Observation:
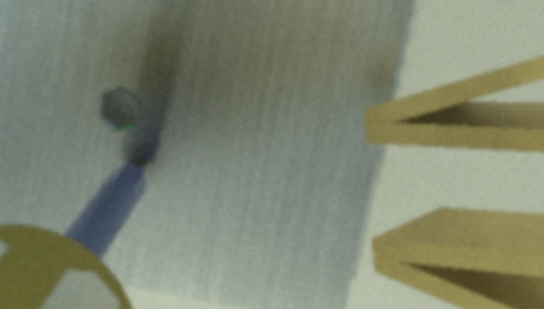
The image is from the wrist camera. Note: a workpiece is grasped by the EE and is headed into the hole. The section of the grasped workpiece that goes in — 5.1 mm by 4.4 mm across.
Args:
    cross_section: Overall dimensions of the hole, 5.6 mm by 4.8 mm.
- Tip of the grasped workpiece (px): (129, 180)
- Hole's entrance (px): (119, 109)
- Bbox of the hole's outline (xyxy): [100, 90, 138, 128]
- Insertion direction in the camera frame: [-0.02, -0.17, 0.99]
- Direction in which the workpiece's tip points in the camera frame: [-0.01, -0.17, 0.99]
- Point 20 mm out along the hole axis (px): (92, 140)
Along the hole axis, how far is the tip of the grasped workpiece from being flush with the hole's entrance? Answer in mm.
Unclear from nearly end-on: probably 0 to 16 mm. A look from the side would help.
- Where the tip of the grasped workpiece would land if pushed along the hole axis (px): (133, 173)
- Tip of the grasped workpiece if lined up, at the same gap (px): (114, 115)
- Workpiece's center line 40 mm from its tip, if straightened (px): (69, 269)
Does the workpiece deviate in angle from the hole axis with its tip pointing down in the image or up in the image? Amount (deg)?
0°
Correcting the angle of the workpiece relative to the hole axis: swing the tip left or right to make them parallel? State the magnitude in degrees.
0°
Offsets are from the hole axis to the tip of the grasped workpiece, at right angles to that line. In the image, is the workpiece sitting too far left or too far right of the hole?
Right
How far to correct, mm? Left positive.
2 mm
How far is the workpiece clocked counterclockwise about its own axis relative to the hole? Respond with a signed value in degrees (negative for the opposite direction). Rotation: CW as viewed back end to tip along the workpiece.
12
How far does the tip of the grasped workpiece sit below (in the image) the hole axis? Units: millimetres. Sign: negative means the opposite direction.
9
